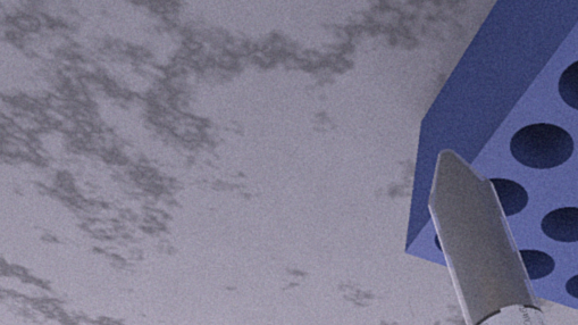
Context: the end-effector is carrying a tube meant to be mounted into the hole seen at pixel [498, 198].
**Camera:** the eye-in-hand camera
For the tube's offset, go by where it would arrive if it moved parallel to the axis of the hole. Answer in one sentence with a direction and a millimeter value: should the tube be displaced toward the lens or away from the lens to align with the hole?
It should be displaced 26.1 mm away from the lens.
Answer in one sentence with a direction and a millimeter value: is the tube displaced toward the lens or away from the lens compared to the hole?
It is displaced 26.1 mm toward the lens.
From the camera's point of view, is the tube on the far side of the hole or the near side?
The near side
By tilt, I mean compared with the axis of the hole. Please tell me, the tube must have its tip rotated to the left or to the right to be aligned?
To the right.
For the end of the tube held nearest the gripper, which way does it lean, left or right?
right
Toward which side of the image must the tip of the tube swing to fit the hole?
Right
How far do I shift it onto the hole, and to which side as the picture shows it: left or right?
16.3 mm to the right
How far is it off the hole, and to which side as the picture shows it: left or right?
16.3 mm to the left
